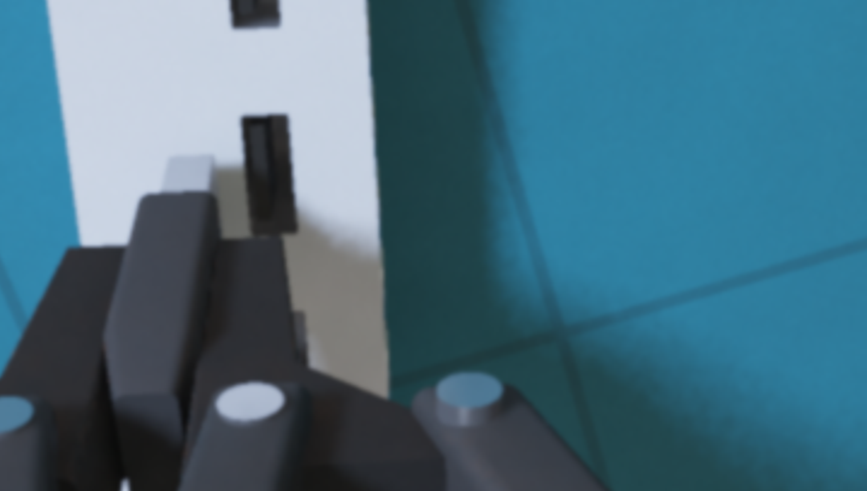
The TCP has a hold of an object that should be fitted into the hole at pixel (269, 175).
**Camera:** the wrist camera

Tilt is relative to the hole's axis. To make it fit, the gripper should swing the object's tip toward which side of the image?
Right
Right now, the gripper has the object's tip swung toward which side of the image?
Left
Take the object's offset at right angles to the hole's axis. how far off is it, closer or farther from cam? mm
farther, 4.6 mm
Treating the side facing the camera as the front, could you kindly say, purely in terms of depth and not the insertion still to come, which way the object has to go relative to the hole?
Toward the front
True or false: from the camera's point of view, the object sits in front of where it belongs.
False
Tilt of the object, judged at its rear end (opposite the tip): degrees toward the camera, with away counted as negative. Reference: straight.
-7°
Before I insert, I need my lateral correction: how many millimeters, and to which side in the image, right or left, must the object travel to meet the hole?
5.8 mm, right
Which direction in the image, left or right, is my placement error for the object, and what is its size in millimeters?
Left, 5.8 mm
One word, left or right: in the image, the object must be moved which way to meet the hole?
right
